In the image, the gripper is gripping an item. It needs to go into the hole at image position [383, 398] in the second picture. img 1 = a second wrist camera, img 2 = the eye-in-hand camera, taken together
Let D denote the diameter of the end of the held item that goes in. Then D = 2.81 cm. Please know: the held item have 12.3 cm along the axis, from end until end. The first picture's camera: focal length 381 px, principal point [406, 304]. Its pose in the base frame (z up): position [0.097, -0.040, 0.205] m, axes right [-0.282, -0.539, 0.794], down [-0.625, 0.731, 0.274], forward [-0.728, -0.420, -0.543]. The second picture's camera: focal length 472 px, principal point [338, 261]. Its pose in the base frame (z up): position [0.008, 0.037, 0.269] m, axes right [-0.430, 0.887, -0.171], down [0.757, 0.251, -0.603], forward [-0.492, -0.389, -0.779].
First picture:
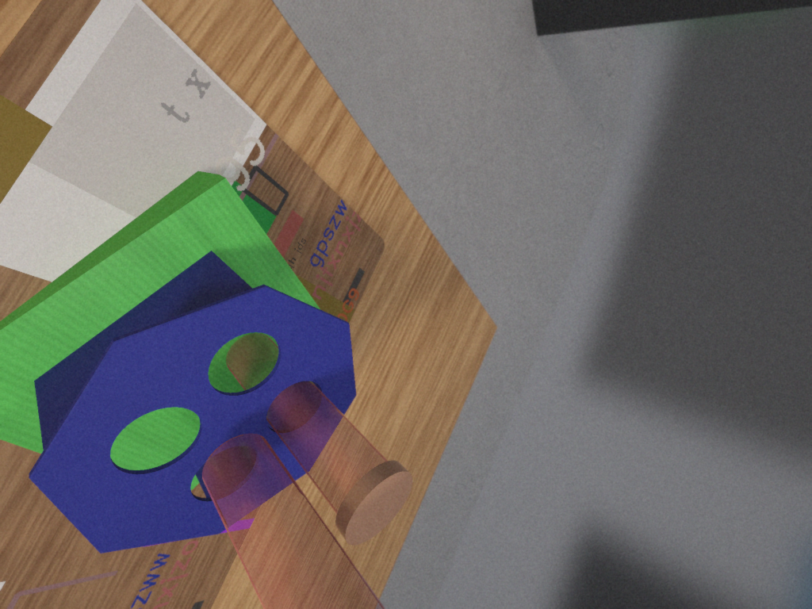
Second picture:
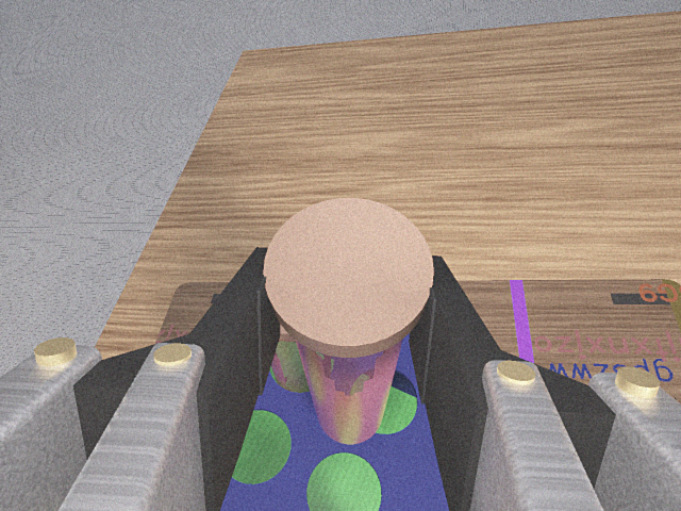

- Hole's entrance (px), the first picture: [226, 473]
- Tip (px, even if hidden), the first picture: [236, 460]
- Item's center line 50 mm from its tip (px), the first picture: [290, 551]
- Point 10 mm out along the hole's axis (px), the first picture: [235, 488]
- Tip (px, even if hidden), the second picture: [350, 409]
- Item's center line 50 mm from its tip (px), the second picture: [349, 374]
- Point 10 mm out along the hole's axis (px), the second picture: [385, 392]
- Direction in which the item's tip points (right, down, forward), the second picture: [0.02, 0.51, 0.86]
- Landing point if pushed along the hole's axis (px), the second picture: [349, 415]
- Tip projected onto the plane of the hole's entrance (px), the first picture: [227, 445]

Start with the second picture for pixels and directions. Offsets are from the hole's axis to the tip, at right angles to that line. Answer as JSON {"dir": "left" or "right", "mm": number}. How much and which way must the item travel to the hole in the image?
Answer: {"dir": "right", "mm": 13.2}

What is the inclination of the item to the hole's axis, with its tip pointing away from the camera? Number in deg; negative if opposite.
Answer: 2.8

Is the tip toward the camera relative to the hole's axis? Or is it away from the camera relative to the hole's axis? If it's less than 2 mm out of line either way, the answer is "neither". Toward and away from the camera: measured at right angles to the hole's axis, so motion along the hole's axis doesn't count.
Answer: Toward

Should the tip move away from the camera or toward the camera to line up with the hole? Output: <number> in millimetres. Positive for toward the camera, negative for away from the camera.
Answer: -11.0

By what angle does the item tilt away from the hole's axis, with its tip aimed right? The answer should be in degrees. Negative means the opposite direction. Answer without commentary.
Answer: 1.3
